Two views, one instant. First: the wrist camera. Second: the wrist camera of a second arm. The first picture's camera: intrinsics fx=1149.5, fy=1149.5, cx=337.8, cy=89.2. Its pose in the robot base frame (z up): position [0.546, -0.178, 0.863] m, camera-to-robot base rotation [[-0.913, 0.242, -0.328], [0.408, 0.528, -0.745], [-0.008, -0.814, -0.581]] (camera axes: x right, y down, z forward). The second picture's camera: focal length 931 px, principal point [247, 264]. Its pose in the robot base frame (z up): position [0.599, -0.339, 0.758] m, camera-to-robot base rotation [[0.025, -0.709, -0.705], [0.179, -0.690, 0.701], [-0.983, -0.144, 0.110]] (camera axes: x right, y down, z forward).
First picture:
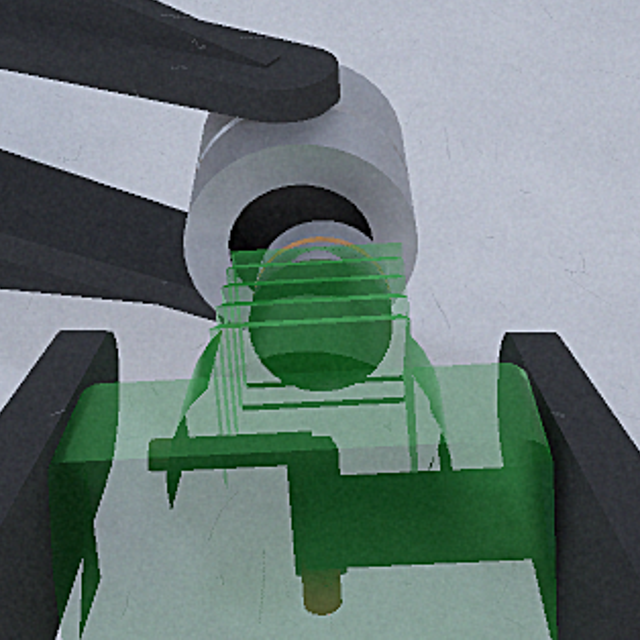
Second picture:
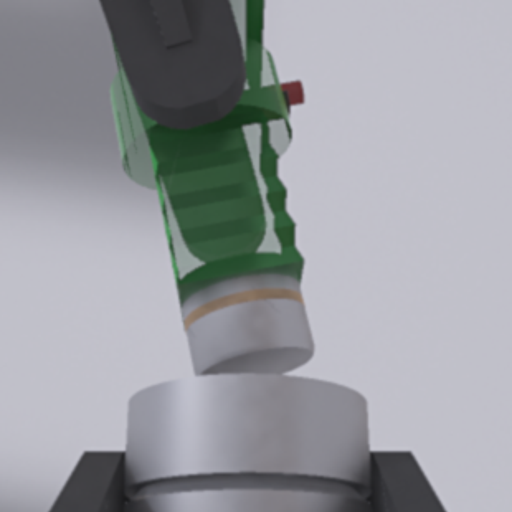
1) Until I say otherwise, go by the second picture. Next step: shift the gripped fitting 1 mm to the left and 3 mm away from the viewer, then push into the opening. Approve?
Not yet. That move goes the wrong way. Tilt the gripped fitting's tail end 11.9 deg to the right, pivoting on its tip. Shift the gripped fitting 1 mm to the left and 3 mm toward the viewer. Then guide it straight in.
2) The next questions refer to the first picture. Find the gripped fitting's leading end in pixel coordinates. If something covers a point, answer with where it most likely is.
[323, 280]
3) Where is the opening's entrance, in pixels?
[301, 247]
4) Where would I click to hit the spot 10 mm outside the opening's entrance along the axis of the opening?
[300, 296]
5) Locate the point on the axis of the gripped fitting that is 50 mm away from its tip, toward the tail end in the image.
[305, 547]
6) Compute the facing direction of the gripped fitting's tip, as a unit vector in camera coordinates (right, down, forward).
[0.02, -0.23, 0.97]
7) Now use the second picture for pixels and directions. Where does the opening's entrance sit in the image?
[247, 406]
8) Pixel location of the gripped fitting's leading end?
[256, 367]
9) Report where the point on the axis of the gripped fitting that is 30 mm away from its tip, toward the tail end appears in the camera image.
[209, 156]
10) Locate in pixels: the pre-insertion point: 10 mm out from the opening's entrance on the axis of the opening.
[247, 326]
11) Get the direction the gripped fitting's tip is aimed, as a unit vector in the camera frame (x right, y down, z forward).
[0.21, 0.91, -0.36]
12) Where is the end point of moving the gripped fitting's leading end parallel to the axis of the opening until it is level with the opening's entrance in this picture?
[256, 412]
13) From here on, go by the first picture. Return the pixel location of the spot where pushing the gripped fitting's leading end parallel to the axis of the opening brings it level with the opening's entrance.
[323, 253]
